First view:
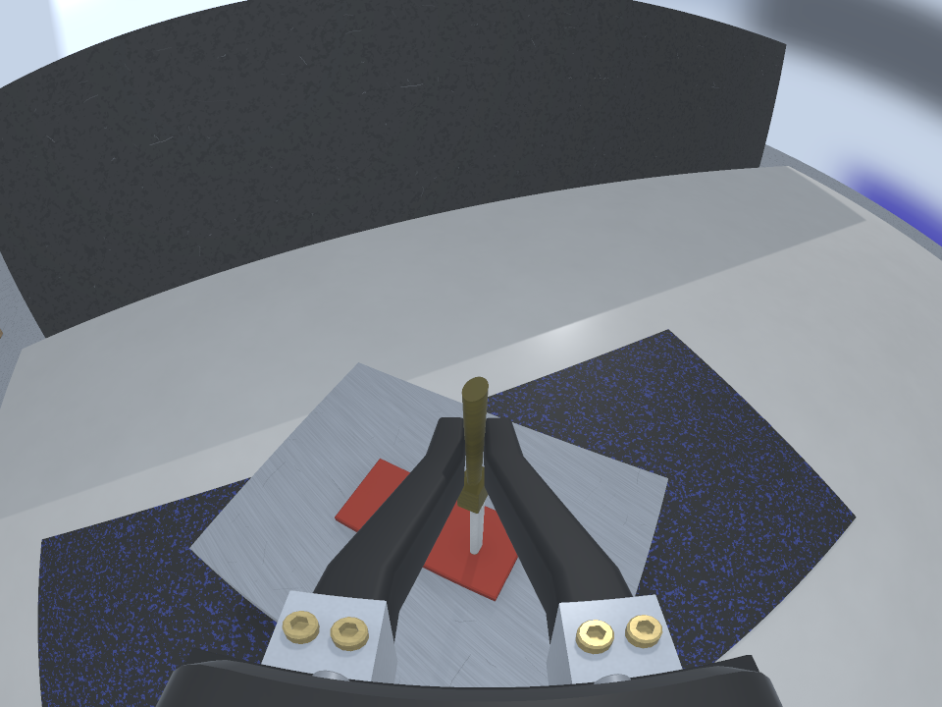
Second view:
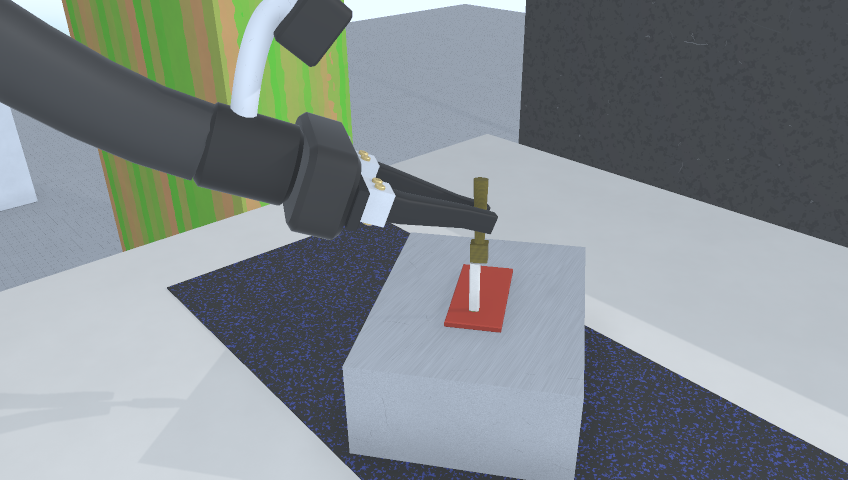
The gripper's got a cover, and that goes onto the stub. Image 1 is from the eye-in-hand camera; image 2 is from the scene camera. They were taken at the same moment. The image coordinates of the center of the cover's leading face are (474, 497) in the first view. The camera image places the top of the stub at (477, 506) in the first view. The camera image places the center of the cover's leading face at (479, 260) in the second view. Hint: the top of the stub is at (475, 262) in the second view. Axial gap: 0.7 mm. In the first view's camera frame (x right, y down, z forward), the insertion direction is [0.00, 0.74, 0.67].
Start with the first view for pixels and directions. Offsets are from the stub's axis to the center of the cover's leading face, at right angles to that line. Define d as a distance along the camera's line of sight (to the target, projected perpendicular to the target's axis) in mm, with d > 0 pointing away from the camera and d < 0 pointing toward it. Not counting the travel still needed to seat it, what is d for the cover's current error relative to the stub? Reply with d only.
2.9

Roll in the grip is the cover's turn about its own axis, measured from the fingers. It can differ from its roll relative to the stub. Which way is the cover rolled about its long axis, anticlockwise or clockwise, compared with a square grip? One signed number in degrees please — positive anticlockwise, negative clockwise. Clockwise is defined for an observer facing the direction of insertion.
-24

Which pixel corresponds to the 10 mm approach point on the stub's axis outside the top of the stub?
(477, 491)

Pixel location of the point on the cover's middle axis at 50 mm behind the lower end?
(475, 401)

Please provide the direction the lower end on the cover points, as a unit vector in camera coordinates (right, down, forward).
[0.00, 0.74, 0.67]

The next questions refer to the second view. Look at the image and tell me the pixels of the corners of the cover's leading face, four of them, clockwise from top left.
(471, 256), (488, 258), (487, 264), (469, 262)

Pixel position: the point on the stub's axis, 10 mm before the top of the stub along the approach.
(475, 248)

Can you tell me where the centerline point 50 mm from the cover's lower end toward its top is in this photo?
(480, 186)

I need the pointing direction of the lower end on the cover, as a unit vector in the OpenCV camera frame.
[0.02, 0.89, 0.46]

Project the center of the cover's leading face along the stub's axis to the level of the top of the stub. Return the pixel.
(479, 261)

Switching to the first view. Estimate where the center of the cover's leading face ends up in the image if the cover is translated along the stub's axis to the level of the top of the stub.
(474, 498)

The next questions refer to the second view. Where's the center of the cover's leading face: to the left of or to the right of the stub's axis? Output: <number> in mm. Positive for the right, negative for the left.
2.4
